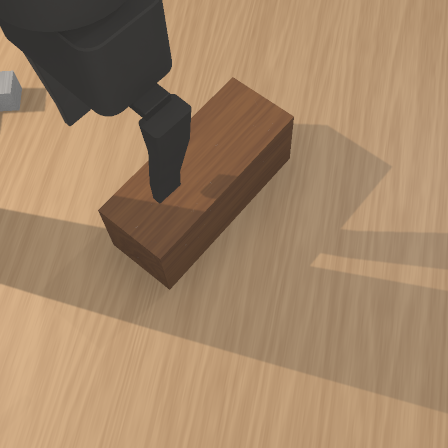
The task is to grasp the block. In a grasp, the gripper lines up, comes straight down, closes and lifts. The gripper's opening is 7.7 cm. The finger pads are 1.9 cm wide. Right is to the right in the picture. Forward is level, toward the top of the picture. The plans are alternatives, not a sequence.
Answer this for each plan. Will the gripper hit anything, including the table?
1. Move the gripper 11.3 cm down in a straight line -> Yes
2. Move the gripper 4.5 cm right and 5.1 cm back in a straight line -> No
